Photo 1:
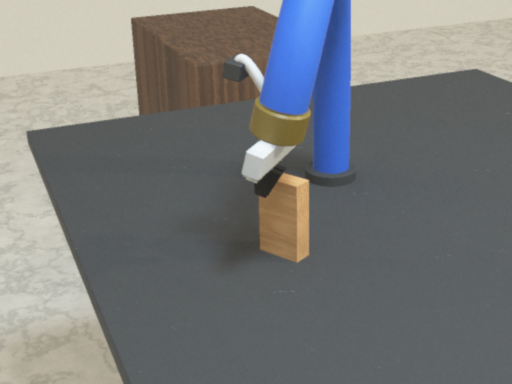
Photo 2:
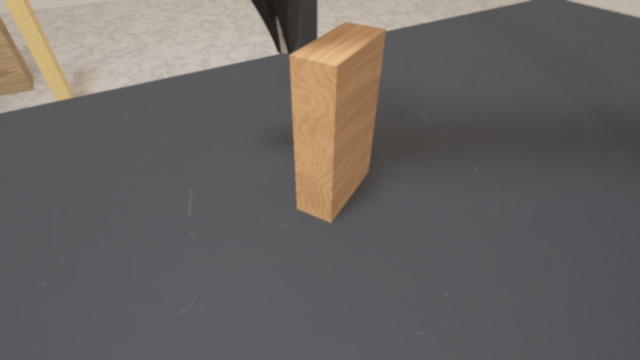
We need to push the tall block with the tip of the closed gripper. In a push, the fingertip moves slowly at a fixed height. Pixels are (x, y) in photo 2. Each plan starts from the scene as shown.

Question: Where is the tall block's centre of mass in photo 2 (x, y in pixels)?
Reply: (337, 126)

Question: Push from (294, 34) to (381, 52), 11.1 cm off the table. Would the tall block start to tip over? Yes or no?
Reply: Yes

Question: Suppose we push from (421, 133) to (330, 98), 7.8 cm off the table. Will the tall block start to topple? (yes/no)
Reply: yes
